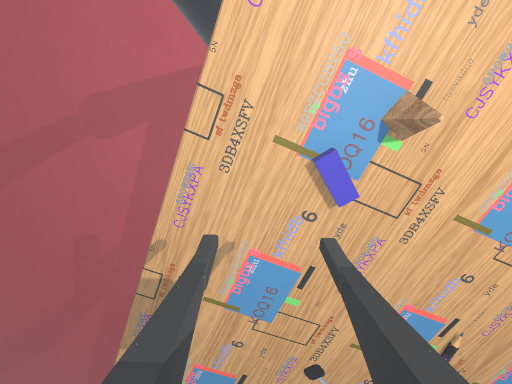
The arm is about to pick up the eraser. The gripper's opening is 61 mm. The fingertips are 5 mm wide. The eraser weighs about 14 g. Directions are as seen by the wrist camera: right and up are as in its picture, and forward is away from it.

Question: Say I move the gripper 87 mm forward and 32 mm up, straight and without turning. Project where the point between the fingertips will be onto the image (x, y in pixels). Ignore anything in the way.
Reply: (264, 189)

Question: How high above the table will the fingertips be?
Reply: 22 mm

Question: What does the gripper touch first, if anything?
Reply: Nothing
